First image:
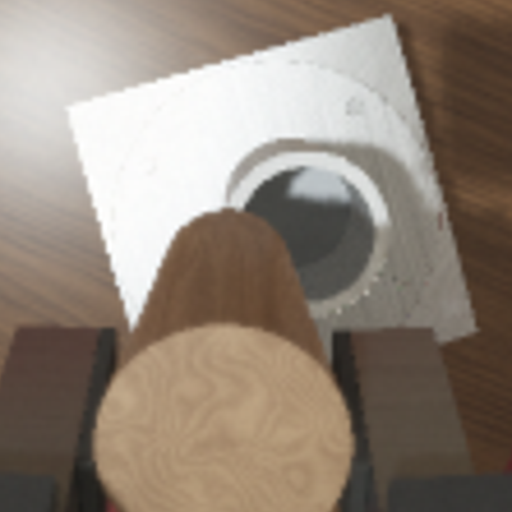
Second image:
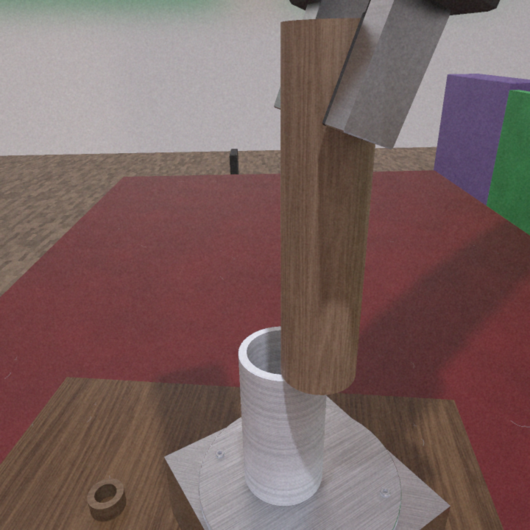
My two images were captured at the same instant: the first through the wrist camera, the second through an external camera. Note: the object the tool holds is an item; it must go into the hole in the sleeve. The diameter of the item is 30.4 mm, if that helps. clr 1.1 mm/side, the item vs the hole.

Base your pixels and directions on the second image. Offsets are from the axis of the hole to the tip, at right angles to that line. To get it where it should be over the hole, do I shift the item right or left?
left
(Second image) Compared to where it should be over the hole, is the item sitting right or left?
right
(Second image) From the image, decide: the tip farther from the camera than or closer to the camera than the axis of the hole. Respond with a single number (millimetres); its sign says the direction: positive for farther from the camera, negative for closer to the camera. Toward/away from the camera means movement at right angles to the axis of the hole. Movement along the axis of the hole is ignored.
-14.2
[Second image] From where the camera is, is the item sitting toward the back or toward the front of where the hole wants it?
front
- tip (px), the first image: [226, 272]
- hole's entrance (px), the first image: [306, 235]
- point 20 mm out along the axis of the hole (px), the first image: [312, 247]
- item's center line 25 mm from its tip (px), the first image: [226, 292]
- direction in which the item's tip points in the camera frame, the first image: [0.01, 0.04, 1.00]
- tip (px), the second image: [317, 369]
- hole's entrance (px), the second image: [283, 350]
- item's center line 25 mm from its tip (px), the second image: [320, 317]
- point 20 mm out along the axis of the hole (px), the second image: [283, 311]
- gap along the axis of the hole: 1.6 mm
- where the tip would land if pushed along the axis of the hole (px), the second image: [317, 372]
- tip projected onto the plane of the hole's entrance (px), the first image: [226, 271]
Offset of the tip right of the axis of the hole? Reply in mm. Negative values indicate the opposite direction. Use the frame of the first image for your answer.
-18.6
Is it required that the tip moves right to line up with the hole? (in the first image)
yes
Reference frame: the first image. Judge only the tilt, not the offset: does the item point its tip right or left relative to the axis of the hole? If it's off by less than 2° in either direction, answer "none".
none
